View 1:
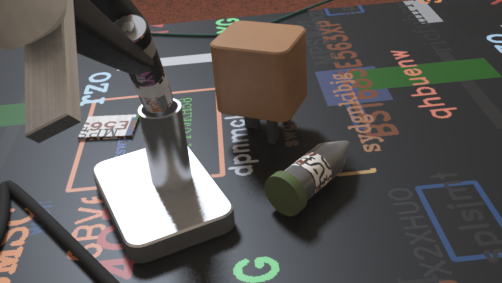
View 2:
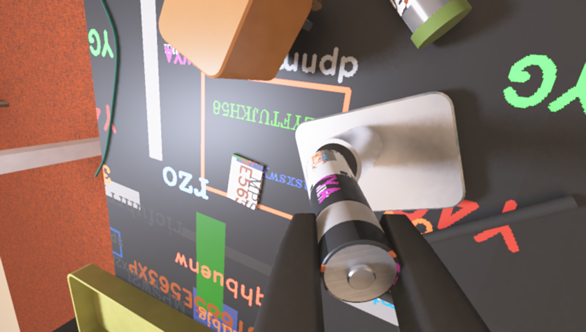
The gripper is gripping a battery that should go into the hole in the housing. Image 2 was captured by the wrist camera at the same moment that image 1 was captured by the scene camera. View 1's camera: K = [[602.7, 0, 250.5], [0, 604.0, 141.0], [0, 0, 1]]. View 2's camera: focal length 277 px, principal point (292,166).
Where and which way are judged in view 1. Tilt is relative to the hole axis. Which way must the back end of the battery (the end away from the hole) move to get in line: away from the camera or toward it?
Away from the camera
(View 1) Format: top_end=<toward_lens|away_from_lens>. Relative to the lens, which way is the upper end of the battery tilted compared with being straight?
top_end=toward_lens
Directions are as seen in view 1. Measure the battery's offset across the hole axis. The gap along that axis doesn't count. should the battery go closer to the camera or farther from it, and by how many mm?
closer to the camera, 2 mm
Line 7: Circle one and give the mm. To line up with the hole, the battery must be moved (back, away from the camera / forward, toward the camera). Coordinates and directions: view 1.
Forward, toward the camera, 2 mm
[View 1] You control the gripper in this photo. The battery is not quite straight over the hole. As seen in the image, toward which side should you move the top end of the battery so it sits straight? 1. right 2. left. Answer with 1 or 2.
1
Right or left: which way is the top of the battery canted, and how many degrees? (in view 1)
Left, 6.6 degrees
